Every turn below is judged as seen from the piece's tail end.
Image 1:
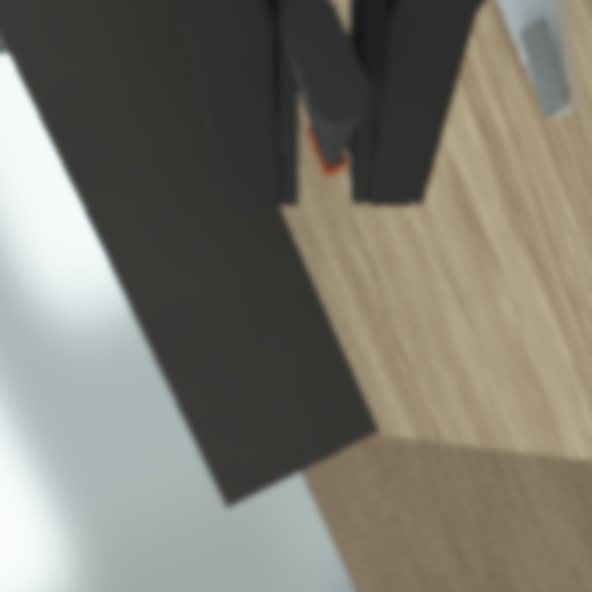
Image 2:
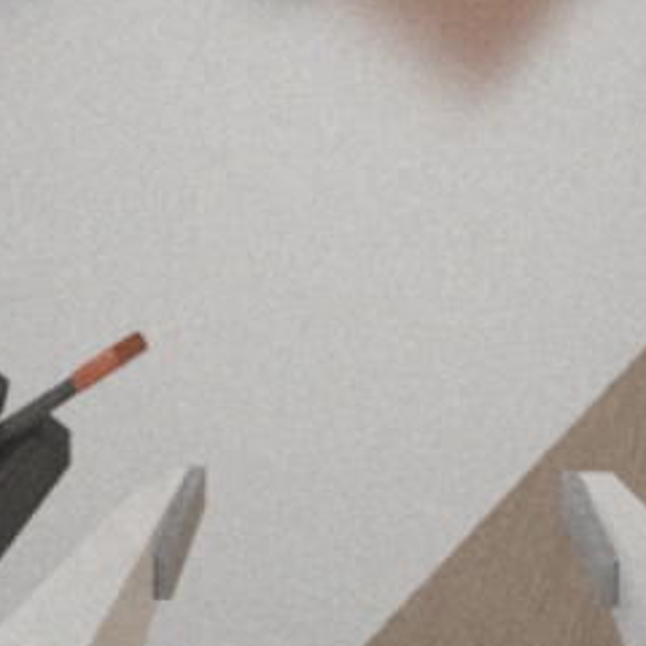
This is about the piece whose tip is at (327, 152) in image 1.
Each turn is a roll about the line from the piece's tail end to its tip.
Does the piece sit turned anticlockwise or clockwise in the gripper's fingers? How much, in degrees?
23° anticlockwise
